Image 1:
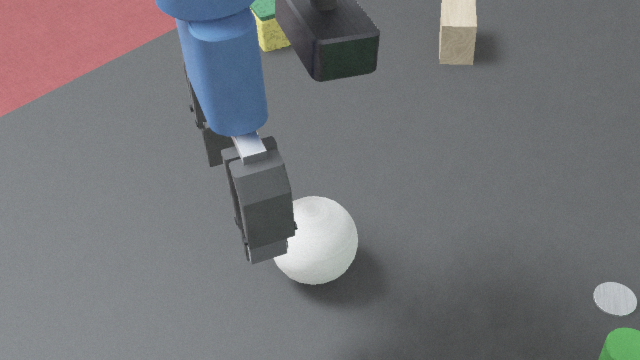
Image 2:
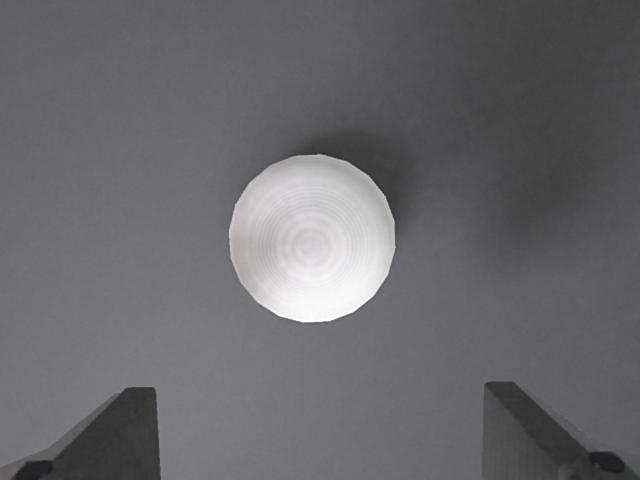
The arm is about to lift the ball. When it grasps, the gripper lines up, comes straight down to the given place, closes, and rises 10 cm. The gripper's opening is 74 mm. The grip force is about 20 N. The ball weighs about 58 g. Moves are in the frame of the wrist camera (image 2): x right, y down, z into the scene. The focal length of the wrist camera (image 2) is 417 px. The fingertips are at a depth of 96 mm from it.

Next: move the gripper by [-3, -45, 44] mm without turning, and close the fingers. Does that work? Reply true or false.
true

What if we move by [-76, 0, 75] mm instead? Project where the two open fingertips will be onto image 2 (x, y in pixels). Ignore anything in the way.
[44, 349] and [225, 346]

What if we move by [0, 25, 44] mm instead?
[210, 447] and [430, 443]

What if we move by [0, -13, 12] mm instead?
[176, 362] and [464, 357]

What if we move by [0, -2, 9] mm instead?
[173, 410] and [467, 406]

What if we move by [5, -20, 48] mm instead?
[226, 312] and [441, 309]

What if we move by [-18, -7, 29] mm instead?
[135, 367] and [383, 363]
